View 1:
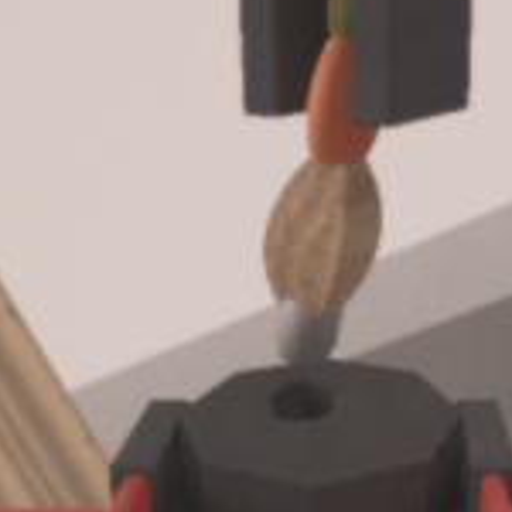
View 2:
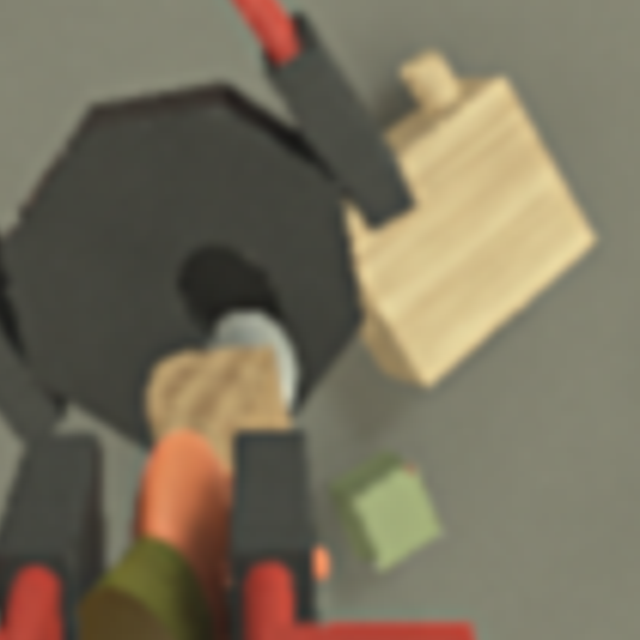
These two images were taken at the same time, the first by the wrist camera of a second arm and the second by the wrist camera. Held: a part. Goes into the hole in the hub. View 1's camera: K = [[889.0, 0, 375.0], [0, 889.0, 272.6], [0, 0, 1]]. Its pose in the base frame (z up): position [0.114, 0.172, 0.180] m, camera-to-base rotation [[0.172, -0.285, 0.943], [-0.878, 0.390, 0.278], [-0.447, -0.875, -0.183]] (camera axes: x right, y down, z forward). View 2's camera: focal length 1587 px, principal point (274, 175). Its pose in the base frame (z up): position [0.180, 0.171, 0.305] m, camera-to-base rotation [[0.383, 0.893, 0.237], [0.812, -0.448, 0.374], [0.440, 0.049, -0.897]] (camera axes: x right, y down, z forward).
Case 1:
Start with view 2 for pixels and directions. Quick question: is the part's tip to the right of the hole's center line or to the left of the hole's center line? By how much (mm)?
3.0 mm right
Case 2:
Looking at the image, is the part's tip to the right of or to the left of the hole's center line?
Right
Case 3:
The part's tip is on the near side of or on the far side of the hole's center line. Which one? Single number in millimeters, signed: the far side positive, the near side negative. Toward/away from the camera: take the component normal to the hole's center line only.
+4.7
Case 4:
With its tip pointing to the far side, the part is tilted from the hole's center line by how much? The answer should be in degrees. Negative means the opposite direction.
-6
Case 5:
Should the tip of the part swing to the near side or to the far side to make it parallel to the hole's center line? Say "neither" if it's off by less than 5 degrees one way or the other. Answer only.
Far side
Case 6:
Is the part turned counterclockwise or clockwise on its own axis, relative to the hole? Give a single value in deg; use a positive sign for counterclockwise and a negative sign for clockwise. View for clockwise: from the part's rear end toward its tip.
-22
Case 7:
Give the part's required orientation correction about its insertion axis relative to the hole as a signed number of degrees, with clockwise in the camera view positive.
-22°
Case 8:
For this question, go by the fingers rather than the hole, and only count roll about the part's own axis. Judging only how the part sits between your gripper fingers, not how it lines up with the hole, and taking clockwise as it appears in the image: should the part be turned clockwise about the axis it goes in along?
Yes
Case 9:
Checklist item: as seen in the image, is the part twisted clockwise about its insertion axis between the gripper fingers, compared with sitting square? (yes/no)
No
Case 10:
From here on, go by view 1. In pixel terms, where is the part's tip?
(304, 352)
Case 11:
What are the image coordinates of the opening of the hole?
(302, 399)
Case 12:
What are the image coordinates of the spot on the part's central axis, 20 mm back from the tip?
(326, 228)
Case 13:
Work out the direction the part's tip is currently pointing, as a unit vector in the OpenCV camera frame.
[-0.19, 0.94, 0.28]
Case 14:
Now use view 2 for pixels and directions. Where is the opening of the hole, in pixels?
(228, 300)
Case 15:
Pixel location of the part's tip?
(255, 357)
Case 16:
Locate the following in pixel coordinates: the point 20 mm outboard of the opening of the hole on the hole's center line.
(227, 365)
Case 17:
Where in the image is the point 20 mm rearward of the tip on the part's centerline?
(225, 448)
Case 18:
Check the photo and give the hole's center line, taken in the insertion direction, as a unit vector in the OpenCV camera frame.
[-0.02, -0.25, 0.97]
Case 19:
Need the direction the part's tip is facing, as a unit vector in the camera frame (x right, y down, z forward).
[0.14, -0.35, 0.93]
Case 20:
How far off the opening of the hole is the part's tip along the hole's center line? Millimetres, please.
5.3 mm
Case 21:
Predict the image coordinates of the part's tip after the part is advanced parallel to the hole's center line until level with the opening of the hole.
(255, 340)
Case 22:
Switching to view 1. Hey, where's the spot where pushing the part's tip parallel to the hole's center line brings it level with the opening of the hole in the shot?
(304, 384)
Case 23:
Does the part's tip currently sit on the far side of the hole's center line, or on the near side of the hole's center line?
Far side
